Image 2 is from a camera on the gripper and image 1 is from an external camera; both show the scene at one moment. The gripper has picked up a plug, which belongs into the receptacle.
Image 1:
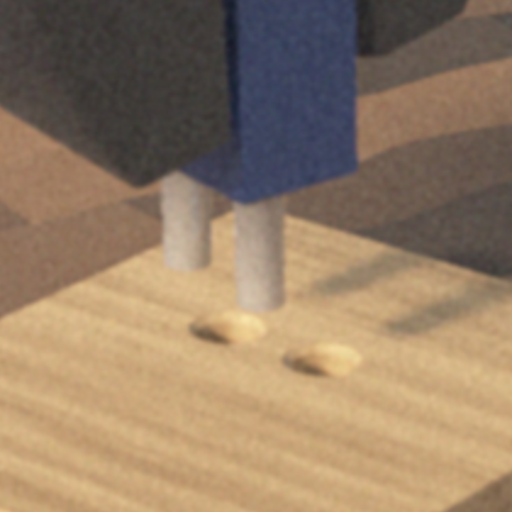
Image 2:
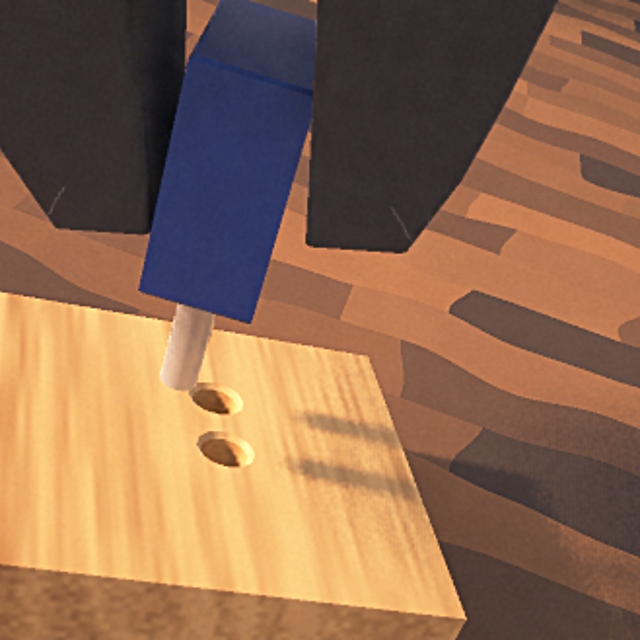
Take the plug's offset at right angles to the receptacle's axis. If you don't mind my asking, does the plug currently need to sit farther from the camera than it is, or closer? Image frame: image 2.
farther

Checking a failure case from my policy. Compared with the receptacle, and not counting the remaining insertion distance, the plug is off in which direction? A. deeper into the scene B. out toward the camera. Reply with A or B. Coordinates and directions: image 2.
B

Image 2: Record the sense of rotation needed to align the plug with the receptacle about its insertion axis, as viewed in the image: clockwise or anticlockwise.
anticlockwise

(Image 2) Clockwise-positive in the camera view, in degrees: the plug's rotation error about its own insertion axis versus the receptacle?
15°

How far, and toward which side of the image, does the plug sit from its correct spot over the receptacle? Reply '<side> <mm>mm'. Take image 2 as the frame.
left 4.7mm
